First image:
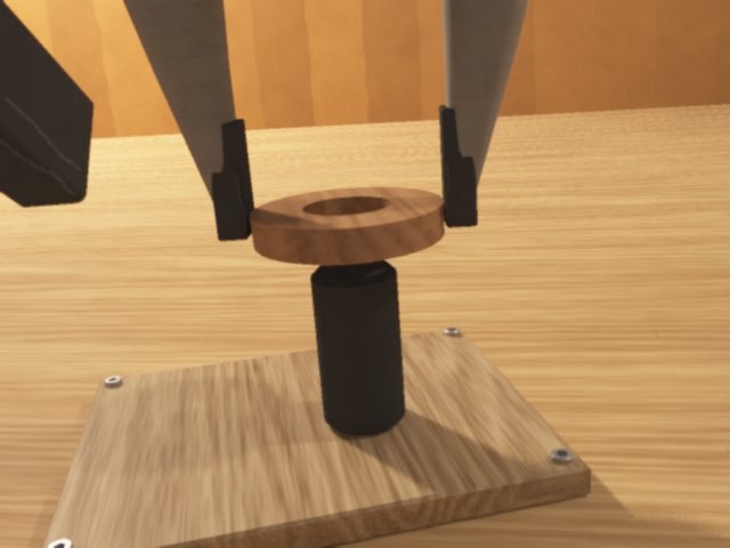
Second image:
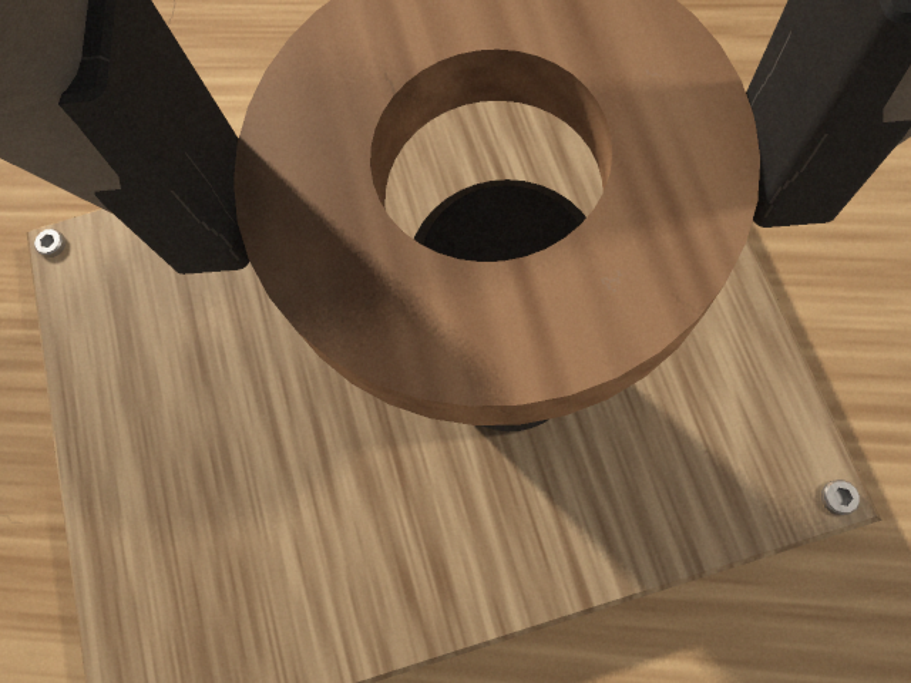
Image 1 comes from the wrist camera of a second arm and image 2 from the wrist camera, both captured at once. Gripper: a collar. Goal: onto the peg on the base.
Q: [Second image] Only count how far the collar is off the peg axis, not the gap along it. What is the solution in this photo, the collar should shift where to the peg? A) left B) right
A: B
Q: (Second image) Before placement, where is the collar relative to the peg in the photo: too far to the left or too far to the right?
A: It's too far to the left.
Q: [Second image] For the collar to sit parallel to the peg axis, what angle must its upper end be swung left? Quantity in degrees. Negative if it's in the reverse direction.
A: 0
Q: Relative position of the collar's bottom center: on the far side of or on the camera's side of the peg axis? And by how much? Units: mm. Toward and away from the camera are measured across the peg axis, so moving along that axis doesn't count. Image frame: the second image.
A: far side, 5.4 mm
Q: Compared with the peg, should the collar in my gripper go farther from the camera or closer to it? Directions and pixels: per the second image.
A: It should go closer to the camera.
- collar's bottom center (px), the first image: (349, 237)
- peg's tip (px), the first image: (353, 267)
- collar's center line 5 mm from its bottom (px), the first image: (348, 220)
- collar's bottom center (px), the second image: (492, 194)
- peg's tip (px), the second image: (504, 260)
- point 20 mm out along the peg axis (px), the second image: (499, 180)
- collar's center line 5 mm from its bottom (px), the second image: (491, 172)
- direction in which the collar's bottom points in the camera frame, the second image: [0.08, 0.30, 0.95]
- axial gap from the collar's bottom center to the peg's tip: 7.5 mm
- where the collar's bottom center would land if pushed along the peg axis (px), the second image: (494, 222)
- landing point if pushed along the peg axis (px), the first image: (351, 262)
